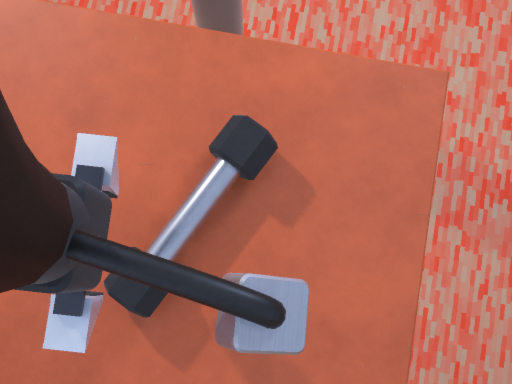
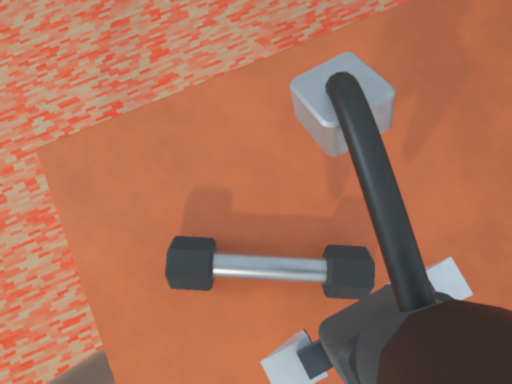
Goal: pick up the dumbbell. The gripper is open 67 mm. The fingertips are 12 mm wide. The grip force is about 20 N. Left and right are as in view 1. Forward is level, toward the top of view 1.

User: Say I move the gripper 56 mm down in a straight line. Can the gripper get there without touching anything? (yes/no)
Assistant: no
